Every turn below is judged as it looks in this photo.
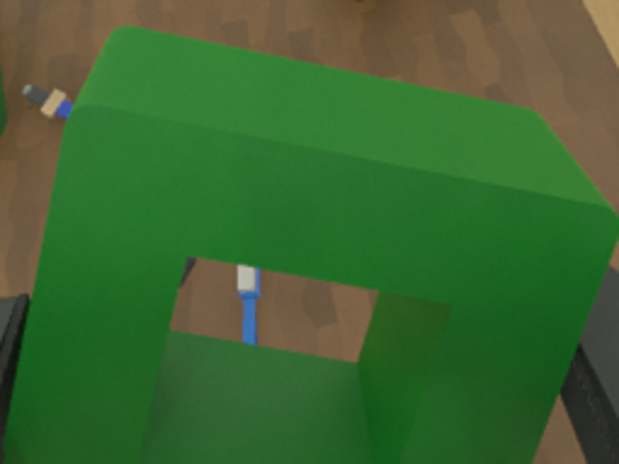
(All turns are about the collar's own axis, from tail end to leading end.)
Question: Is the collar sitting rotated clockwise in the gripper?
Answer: yes
